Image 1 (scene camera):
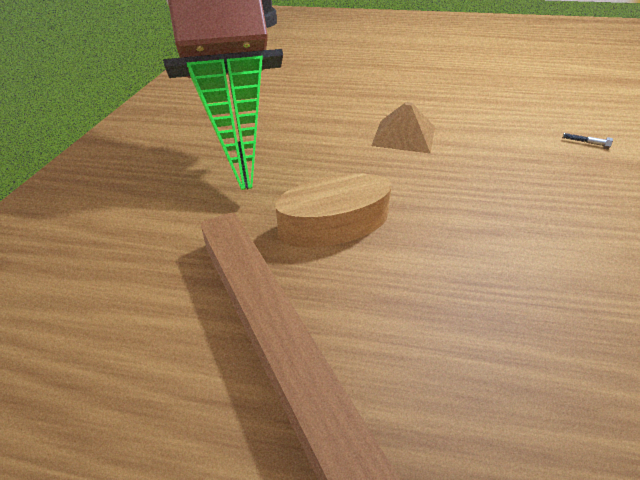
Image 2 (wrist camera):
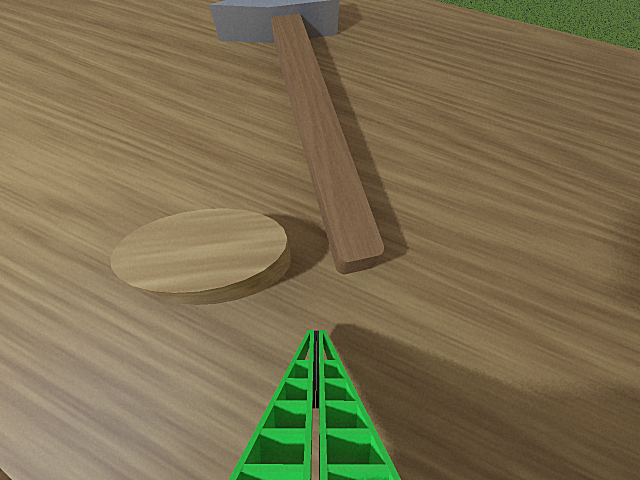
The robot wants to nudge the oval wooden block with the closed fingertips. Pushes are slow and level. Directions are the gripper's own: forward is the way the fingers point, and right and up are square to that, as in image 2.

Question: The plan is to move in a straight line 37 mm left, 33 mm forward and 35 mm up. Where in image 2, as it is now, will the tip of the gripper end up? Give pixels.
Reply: (251, 245)

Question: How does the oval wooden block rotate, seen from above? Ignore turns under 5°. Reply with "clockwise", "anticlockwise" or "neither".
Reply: anticlockwise
